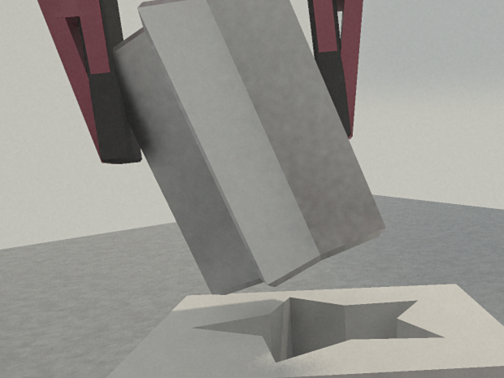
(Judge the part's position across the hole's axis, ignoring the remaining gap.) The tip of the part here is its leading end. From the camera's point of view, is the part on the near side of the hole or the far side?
The far side.
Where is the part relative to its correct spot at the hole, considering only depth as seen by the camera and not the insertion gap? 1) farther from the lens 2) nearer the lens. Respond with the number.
1
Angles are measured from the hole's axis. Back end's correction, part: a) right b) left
a
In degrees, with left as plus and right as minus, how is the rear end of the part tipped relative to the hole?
+21.5°
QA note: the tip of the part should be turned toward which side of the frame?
Left
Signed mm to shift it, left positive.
-2.9 mm
